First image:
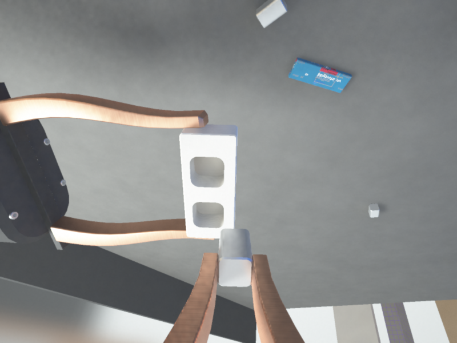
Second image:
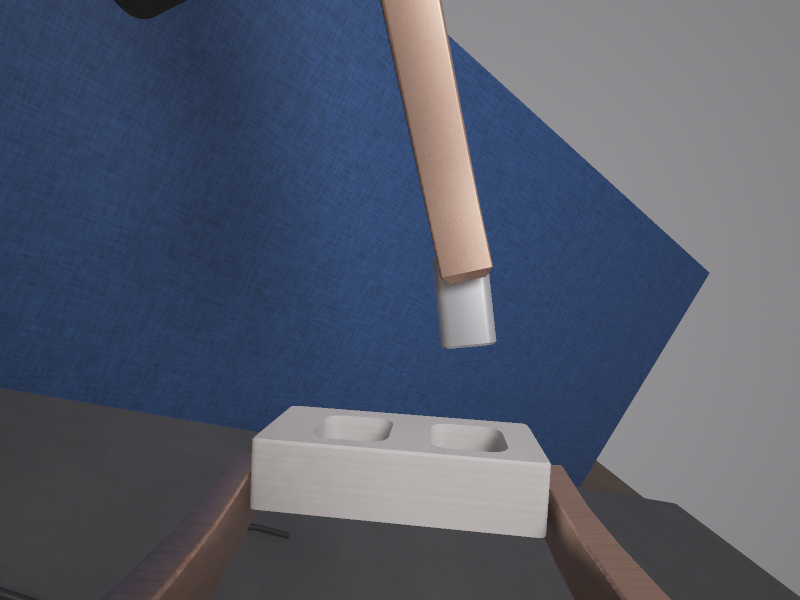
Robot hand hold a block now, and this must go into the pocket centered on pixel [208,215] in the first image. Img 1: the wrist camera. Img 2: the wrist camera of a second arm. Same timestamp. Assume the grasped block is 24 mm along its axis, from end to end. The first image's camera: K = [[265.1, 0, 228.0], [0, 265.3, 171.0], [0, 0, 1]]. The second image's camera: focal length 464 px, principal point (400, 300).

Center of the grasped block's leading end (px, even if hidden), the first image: (234, 240)
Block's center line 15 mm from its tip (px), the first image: (234, 259)
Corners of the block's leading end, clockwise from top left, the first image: (221, 228), (248, 229), (247, 252), (221, 251)
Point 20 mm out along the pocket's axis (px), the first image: (203, 239)
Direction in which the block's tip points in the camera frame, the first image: [0.01, -0.31, 0.95]
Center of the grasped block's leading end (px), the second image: (467, 344)
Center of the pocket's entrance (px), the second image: (467, 436)
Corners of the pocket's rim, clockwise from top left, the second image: (430, 422), (500, 428), (510, 453), (428, 446)
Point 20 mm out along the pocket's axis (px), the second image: (472, 354)
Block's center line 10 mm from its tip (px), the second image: (463, 308)
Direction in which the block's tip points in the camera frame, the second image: [0.11, 0.99, 0.00]
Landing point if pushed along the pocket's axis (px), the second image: (463, 417)
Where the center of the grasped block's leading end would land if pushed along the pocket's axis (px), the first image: (235, 216)
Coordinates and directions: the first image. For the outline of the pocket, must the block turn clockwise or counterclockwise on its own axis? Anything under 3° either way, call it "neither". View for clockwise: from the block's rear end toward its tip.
neither
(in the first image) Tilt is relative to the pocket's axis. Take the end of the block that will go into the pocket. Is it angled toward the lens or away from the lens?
Away from the lens
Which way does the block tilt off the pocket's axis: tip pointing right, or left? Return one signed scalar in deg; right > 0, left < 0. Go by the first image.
-1
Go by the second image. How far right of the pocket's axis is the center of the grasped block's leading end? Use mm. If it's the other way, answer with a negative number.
-1
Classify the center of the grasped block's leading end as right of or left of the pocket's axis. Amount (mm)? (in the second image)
Left, 1 mm
